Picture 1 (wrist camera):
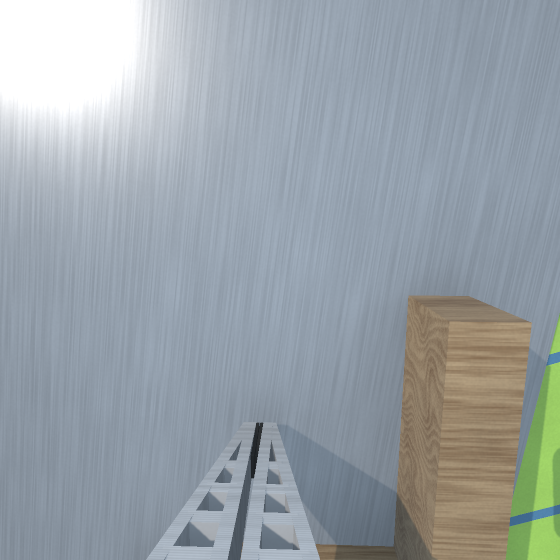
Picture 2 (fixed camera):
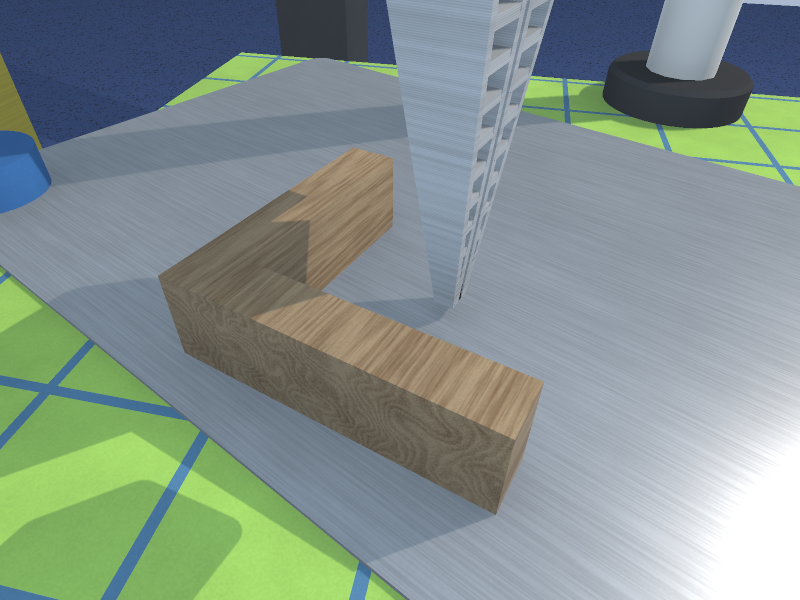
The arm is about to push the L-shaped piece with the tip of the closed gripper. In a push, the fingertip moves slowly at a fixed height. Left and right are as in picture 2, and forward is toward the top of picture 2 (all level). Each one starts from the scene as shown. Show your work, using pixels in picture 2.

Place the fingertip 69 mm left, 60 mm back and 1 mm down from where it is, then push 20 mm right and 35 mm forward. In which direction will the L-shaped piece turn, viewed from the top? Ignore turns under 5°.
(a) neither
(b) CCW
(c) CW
Center of mass: (325, 299)
Path: (225, 430) to (312, 344)
Looking along the push, its line passes 1 mm right of the center of mass.
That leaves almost no lever to turn it.
Answer: a

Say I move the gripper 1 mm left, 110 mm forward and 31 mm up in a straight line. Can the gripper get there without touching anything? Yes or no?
Path of the gripper's tip: (450, 296) to (437, 103)
Height above the table: 5 mm to 35 mm
Nothing is in the way.
Answer: Yes

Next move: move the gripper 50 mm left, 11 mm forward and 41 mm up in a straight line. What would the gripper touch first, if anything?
Path of the gripper's tip: (450, 296) to (309, 180)
Height above the table: 5 mm to 46 mm
Nothing is in the way.
Answer: Nothing
